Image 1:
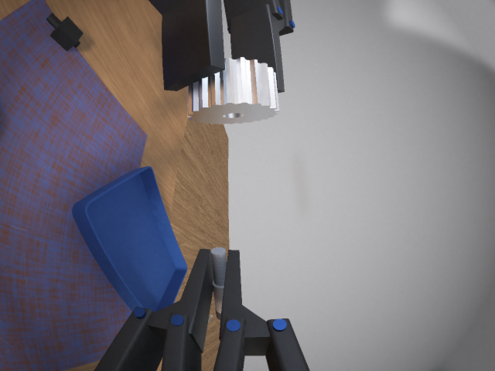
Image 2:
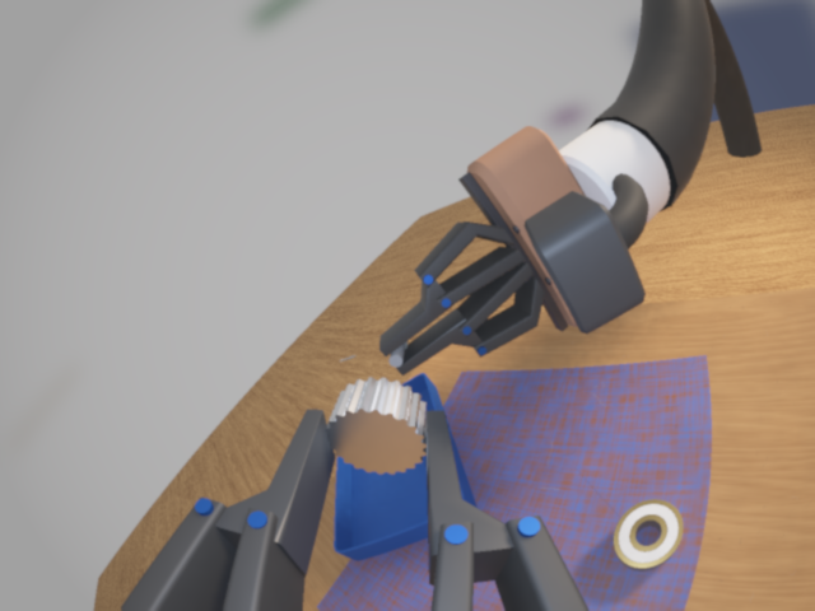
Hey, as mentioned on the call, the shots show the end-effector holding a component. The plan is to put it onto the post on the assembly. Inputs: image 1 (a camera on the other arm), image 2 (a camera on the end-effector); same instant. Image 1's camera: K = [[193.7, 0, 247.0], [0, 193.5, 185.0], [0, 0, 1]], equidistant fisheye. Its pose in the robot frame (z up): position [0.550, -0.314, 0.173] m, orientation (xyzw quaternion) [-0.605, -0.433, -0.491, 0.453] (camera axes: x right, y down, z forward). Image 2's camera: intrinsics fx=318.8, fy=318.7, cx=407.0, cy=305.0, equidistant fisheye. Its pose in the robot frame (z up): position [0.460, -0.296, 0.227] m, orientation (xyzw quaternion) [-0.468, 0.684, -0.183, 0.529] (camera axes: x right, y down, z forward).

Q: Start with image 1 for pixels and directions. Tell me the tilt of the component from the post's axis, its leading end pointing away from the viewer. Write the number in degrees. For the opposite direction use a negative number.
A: -5

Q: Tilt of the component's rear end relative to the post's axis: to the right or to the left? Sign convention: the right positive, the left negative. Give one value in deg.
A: -3

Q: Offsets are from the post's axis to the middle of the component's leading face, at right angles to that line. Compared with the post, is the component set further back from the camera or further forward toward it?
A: Further forward

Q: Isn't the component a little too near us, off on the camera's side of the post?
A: Yes
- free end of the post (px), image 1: (218, 250)
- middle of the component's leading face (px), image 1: (233, 115)
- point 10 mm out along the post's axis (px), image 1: (217, 232)
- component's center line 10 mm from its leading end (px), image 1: (232, 90)
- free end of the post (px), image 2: (395, 361)
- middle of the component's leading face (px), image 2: (382, 413)
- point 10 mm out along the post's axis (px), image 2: (393, 371)
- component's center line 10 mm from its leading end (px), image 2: (377, 434)
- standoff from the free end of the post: 59.6 mm
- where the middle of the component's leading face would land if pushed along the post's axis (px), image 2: (399, 340)
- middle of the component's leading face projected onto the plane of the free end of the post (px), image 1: (235, 262)

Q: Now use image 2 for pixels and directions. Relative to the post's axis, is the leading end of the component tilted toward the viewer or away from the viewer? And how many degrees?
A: toward, 6°
